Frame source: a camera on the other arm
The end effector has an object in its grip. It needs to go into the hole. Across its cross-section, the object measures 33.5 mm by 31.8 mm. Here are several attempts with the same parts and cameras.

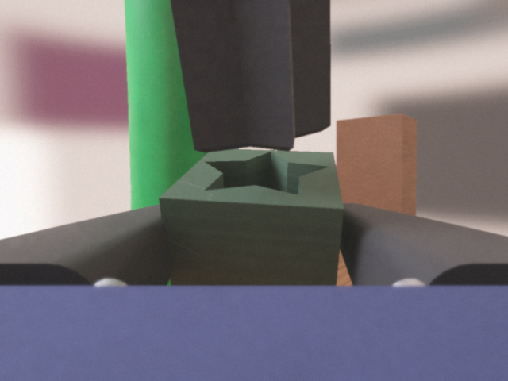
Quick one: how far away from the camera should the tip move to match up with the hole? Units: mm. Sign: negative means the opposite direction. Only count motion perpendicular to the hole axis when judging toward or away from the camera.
+6.5
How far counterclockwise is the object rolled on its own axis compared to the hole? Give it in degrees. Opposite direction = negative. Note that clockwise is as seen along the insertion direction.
-4
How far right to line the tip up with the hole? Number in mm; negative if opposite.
+0.7
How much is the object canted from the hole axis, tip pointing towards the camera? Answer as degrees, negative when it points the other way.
+1
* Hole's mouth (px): (262, 170)

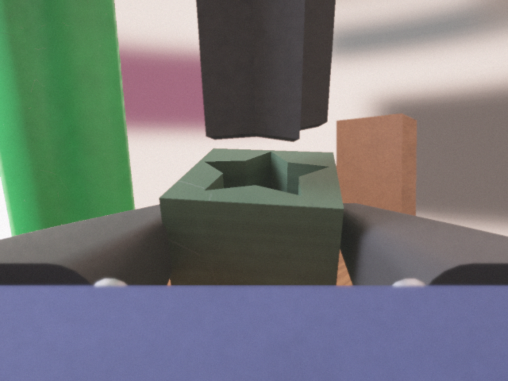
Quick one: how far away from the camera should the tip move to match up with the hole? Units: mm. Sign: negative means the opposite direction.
0.0
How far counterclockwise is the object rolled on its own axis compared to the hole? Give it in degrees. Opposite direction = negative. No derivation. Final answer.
0
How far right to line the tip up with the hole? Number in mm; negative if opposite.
0.0
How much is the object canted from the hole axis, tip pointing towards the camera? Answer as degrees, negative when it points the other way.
0
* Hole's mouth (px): (262, 170)

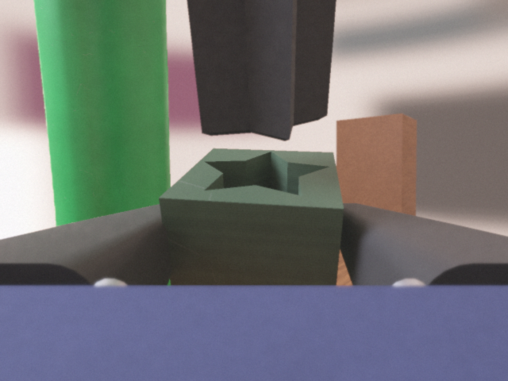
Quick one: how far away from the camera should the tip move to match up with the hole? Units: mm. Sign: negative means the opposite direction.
-2.5
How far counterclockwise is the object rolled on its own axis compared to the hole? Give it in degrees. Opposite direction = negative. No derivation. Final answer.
-6
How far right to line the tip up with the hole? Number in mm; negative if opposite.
+0.2
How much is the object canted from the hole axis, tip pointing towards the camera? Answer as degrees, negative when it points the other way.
-7
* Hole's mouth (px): (262, 170)

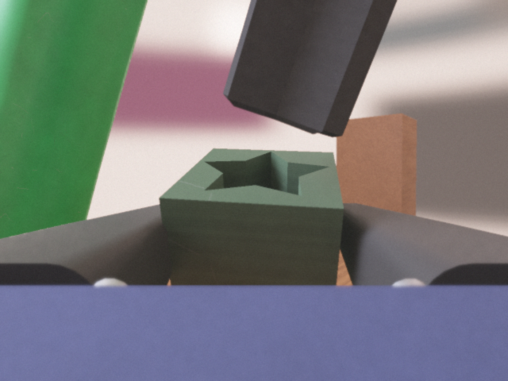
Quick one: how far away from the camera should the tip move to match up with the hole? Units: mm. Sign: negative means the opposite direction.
+2.2
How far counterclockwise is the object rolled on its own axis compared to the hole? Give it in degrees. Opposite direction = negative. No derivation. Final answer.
-1
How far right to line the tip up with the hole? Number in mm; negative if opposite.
-4.2
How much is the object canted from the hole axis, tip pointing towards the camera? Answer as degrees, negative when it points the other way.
+7
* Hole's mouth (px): (262, 170)

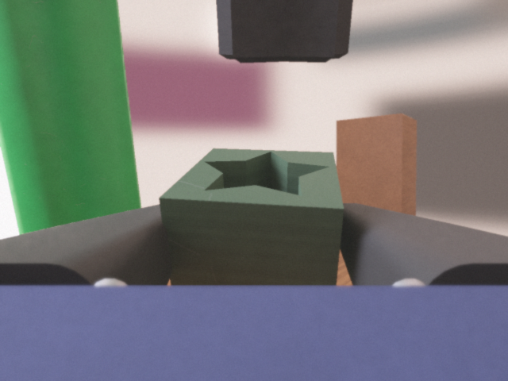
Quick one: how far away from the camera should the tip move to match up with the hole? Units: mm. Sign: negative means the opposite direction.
-2.7
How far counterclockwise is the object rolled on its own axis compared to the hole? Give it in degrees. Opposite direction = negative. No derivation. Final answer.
+6
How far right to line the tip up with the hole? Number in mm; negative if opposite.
-5.2
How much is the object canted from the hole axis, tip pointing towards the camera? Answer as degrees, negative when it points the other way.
-2
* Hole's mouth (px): (262, 170)

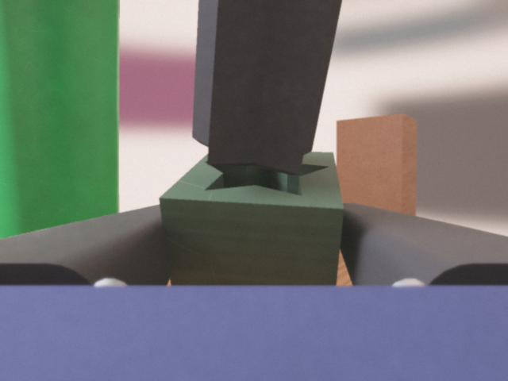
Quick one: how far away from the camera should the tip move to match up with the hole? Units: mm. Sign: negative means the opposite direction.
+0.9
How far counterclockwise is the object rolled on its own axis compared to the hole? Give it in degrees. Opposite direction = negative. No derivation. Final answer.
+11
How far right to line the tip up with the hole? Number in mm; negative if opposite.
+2.5
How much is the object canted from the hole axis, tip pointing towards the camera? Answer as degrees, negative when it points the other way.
-2
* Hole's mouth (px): (262, 170)

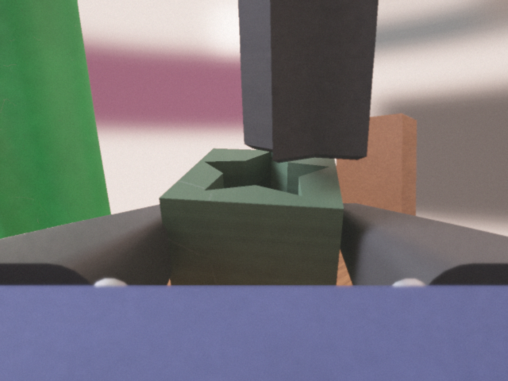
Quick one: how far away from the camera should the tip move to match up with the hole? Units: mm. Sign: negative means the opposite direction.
+0.1
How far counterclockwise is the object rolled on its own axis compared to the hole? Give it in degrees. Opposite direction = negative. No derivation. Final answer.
+11
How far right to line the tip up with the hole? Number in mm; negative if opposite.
-12.1
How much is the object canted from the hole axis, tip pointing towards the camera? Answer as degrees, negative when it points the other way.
+4
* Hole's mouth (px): (262, 170)

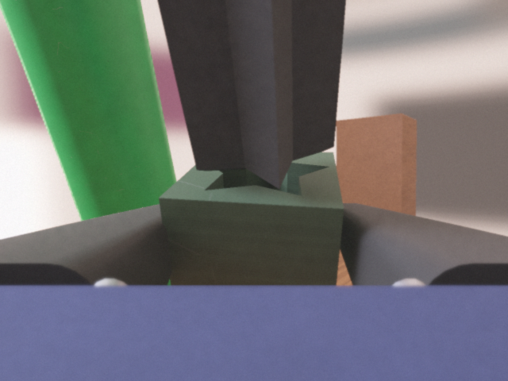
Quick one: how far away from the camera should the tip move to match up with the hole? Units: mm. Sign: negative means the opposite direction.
+3.7
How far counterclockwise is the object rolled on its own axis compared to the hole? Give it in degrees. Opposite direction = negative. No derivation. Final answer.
-16
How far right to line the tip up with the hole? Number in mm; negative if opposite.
-0.2
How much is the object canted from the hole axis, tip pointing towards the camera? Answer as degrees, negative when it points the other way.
-16
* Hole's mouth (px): (262, 170)
